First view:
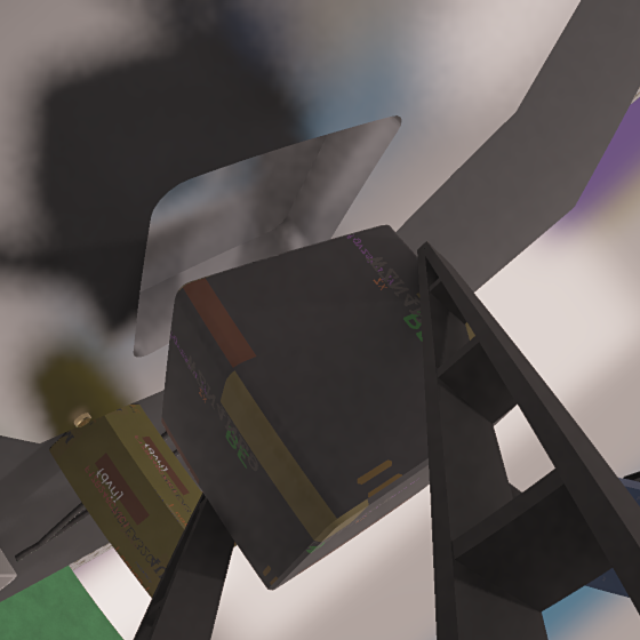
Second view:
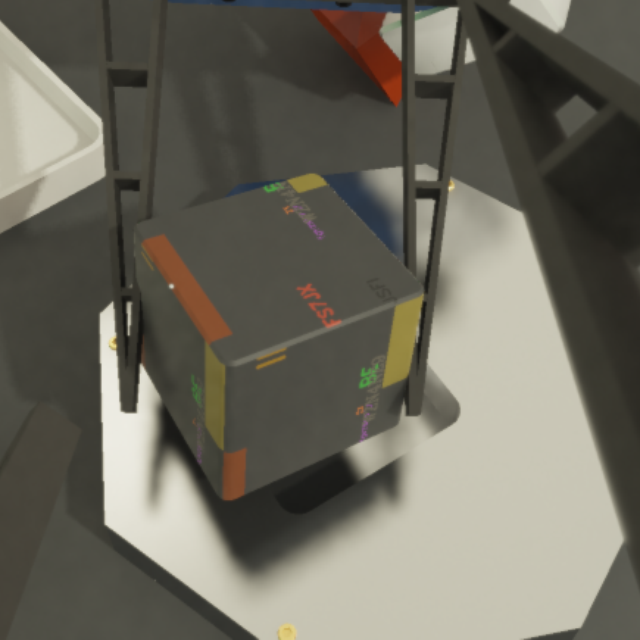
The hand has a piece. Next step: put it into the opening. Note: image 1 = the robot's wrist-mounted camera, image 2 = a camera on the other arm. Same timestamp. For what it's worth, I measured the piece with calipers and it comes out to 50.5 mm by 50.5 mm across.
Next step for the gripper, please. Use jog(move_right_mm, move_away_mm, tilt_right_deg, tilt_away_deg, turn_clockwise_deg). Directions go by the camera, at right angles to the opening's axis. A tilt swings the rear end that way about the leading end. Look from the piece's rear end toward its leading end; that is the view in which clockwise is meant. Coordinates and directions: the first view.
jog(9.8, -14.3, 2, 11, -2)

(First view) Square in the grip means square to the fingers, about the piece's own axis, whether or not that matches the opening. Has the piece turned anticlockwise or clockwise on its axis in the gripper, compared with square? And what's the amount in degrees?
Anticlockwise, 30°
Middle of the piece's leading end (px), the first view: (267, 326)
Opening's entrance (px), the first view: (259, 240)
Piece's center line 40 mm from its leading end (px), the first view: (375, 476)
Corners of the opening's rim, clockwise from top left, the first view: (155, 192), (410, 111), (314, 265), (132, 364)
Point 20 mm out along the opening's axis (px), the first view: (319, 316)
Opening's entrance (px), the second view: (326, 385)
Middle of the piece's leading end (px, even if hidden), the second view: (268, 391)
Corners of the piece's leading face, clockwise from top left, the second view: (141, 361), (304, 302), (399, 423), (224, 502)
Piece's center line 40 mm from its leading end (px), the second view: (275, 276)
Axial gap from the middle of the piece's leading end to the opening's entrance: 11 mm
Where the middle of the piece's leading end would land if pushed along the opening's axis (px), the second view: (269, 413)
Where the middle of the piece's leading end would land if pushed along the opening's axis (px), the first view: (237, 287)

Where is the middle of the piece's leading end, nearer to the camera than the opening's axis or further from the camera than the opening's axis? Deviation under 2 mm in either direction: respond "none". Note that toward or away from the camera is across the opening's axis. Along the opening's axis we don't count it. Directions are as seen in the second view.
Nearer
